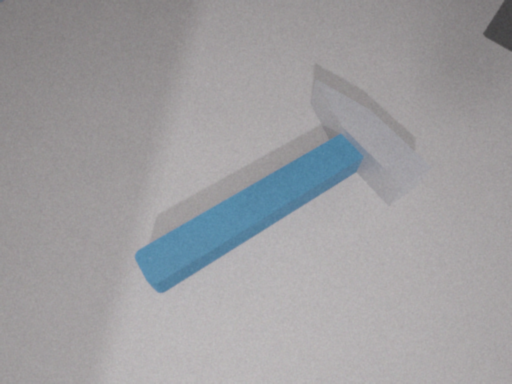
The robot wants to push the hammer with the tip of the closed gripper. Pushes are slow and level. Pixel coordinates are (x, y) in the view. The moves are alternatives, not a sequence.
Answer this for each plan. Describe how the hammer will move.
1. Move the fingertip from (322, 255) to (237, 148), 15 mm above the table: It slides, and turns clockwise by about 45° (seen from above).
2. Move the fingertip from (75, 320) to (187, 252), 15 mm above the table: It slides along with almost no turn.
